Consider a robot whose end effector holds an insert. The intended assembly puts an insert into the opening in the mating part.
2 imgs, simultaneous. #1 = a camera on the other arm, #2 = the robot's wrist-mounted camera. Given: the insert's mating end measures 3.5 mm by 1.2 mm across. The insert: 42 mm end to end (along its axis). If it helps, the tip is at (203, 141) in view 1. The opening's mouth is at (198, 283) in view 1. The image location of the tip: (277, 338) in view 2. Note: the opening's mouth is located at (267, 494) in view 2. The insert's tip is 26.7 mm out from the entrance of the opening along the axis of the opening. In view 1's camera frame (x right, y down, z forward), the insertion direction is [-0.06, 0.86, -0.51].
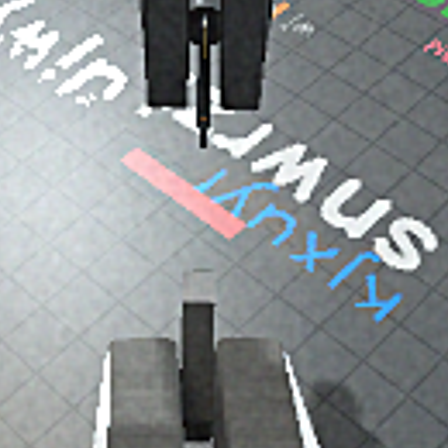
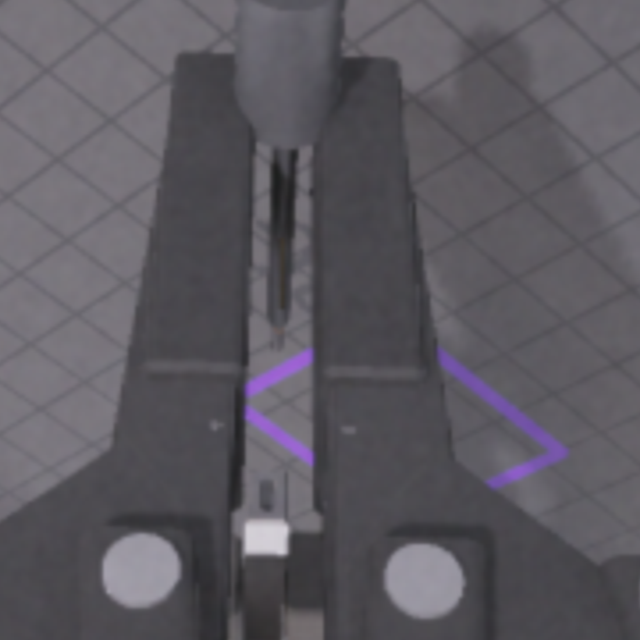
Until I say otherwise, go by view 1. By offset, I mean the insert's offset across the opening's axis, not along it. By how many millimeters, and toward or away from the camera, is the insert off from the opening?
1 mm toward the camera.
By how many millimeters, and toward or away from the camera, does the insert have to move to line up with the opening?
1 mm away from the camera.
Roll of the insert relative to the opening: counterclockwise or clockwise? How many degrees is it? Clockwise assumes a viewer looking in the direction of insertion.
Hard to tell from this view: somewhere between 5° clockwise and 25° counterclockwise. A closer look or another angle would help.
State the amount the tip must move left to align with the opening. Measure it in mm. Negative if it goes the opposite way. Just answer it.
0
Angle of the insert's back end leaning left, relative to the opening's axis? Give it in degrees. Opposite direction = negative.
0
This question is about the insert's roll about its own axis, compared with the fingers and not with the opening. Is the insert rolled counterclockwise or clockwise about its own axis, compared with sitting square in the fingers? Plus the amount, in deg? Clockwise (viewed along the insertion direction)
Hard to tell from this view: probably between 12° clockwise and 18° counterclockwise. A closer look or another angle would help.
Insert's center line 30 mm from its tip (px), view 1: (204, 21)
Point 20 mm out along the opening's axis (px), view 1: (200, 178)
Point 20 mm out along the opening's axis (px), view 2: (271, 372)
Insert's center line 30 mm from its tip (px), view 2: (286, 98)
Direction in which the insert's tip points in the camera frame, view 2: [-0.01, 0.80, 0.60]
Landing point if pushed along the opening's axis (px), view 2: (270, 506)
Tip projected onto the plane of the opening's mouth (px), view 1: (201, 277)
